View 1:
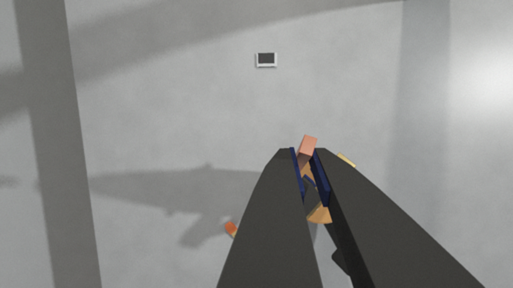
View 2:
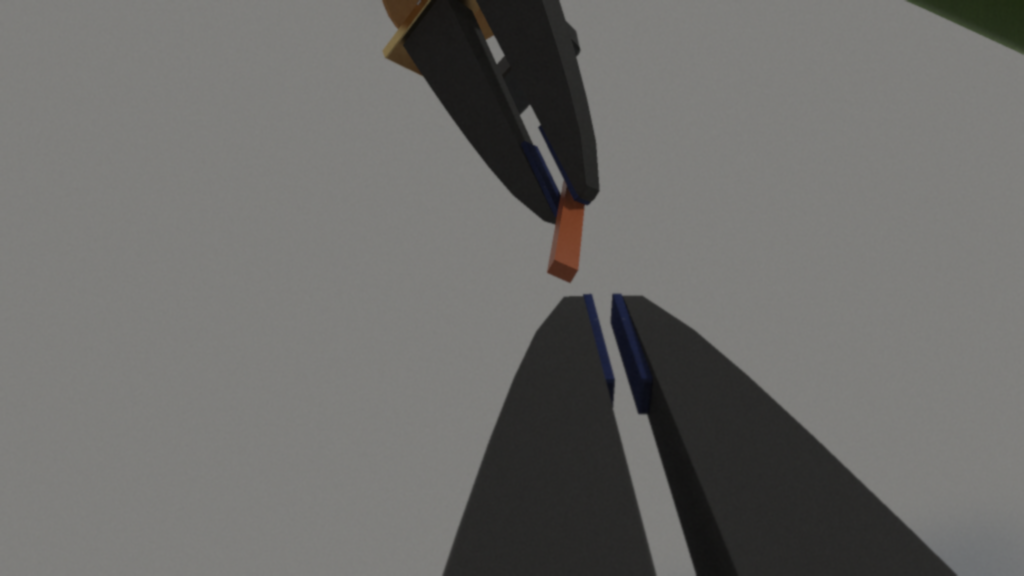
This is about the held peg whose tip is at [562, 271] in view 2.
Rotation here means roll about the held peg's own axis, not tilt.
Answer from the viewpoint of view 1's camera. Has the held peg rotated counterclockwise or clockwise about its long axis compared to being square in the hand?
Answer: Clockwise
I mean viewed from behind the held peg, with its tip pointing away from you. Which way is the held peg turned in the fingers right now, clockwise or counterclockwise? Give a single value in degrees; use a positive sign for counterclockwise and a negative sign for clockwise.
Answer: -20
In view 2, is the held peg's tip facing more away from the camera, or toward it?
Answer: Toward
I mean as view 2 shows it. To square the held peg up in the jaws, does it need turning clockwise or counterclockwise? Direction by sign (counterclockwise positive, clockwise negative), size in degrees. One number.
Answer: -20
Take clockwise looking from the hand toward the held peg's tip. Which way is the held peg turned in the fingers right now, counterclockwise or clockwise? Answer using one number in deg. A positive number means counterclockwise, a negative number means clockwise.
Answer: -20
